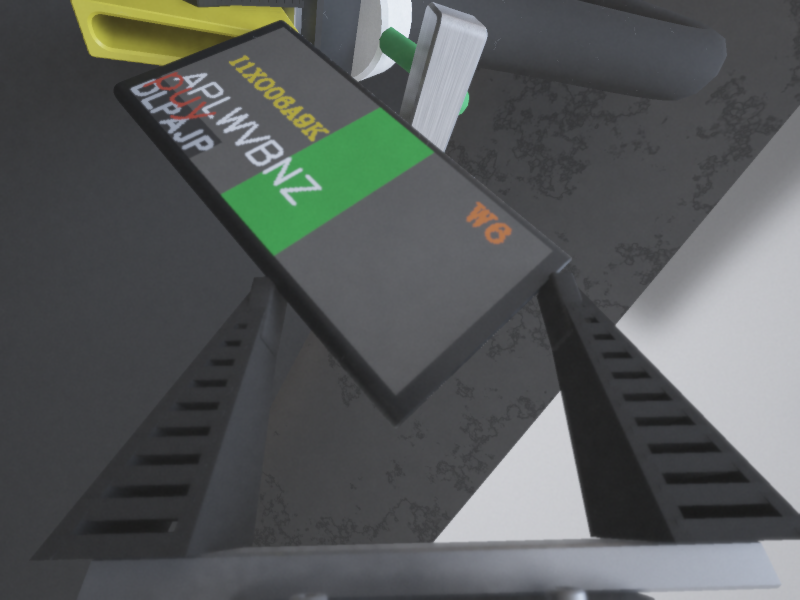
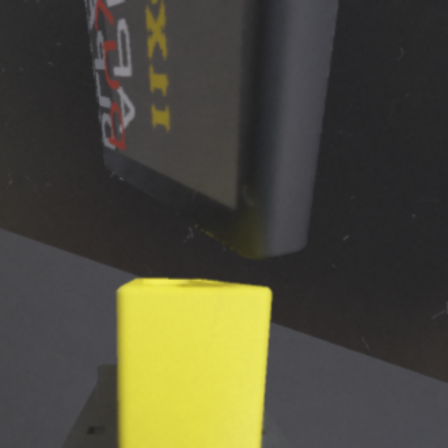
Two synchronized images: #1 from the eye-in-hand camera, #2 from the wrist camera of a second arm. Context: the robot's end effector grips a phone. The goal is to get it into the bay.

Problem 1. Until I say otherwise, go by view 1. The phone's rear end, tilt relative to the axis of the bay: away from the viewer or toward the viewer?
away

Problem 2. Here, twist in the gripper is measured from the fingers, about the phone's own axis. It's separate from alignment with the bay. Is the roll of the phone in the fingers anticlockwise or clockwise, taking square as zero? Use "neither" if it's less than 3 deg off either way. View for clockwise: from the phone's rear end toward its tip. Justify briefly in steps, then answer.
Across its tip, its midline runs from [119, 98] to [286, 30]
Square in the fingers, that would run from [124, 105] to [284, 22]
So it's rolled about 5° clockwise
Answer: clockwise

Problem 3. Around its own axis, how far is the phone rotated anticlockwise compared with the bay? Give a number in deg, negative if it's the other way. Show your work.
Across its tip, its midline runs from [119, 98] to [286, 30]
Matched to the bay, that would run from [101, 63] to [289, 60]
So it's rolled about 19° anticlockwise
Answer: 19

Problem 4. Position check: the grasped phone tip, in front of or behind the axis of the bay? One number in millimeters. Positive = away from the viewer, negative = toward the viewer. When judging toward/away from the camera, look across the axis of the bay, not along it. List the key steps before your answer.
View 1: tip at [210, 61], bay at [206, 47]
View 2: tip at [177, 197], bay at [174, 281]
Let g be the gap along the axis, d the offset away from view 1's camera, and s the offset to the right in view 1
s ≈ 0.1 mm
In view 1 it looks 3.8 mm out along the axis: 0.3 g + 0.96 d = 3.8
In view 2 it looks 13.6 mm out along the axis: 1.0 g - 0.02 s = 13.6
Solving: g = 13.6 mm, d = -0.3 mm
Answer: -0.3

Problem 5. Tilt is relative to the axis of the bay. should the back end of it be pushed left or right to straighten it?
left

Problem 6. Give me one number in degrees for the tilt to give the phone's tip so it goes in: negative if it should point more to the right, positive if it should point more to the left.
-21°
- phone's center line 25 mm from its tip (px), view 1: [250, 100]
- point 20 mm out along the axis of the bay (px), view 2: [176, 154]
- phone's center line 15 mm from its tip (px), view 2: [173, 88]
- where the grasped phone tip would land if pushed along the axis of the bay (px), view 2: [175, 281]
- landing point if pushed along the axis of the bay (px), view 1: [206, 47]
